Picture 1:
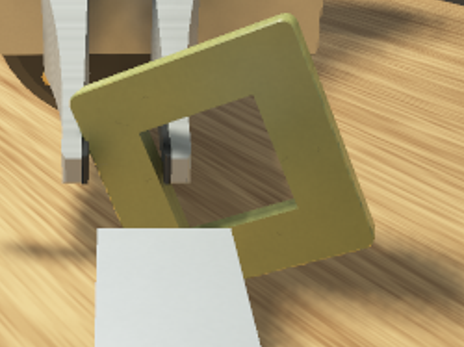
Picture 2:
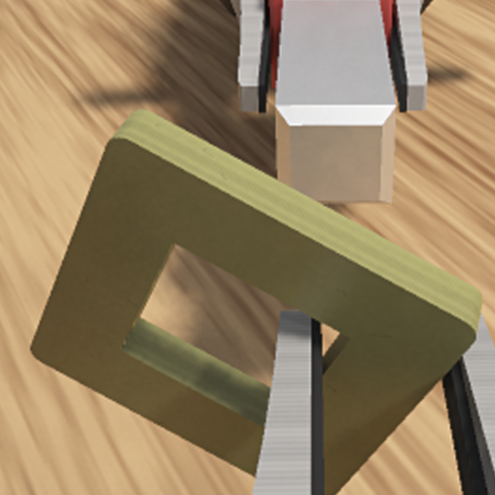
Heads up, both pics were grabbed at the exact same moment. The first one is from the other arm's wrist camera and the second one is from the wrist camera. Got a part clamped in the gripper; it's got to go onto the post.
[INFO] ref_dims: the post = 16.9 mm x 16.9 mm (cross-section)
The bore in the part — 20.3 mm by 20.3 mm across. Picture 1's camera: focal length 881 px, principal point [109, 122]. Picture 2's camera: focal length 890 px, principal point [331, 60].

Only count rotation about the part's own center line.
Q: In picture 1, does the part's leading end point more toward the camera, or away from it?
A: Toward

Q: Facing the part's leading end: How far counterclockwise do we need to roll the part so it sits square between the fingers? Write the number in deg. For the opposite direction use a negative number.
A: -23.9

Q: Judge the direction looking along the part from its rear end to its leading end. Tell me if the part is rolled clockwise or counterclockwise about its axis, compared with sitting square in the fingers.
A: Clockwise

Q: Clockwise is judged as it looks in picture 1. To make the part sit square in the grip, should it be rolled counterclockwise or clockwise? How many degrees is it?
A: Clockwise, 23.9°

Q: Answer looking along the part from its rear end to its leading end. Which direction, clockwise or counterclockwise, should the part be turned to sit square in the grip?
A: Counterclockwise
